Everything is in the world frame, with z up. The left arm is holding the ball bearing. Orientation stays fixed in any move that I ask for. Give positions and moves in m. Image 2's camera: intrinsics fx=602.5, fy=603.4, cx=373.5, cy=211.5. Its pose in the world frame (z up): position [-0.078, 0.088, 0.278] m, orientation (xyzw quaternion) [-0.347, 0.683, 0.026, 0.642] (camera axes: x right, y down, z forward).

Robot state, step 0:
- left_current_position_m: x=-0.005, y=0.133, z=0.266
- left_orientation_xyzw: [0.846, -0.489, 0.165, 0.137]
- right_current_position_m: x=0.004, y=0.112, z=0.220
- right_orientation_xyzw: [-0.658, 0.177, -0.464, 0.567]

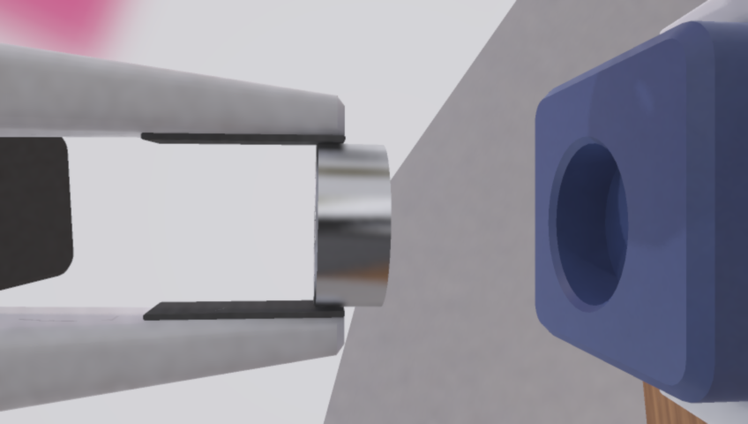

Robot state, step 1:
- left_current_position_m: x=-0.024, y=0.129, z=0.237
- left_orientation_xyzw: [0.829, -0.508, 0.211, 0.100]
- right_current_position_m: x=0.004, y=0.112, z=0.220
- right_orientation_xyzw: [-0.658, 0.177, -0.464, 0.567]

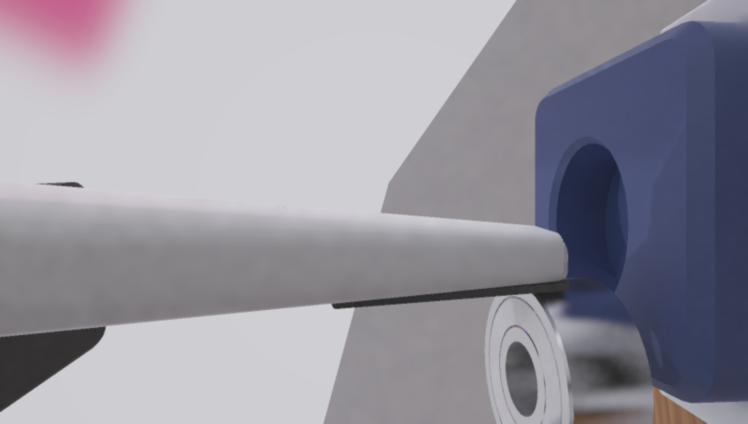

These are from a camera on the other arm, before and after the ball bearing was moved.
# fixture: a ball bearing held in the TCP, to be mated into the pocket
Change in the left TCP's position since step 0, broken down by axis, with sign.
x=-0.019, y=-0.004, z=-0.029
